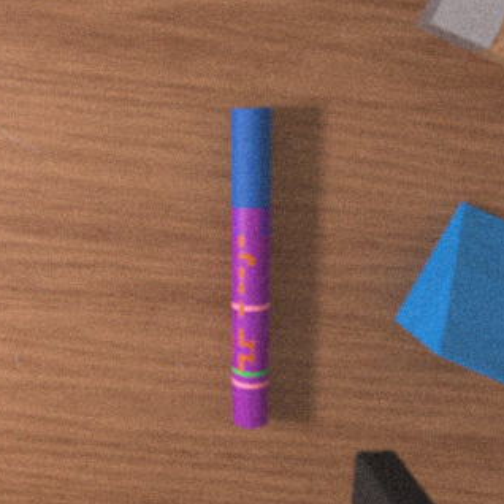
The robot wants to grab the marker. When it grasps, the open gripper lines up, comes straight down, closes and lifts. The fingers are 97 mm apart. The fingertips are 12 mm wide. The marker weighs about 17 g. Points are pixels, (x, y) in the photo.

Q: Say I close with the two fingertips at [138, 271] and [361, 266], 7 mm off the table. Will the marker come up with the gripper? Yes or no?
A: Yes
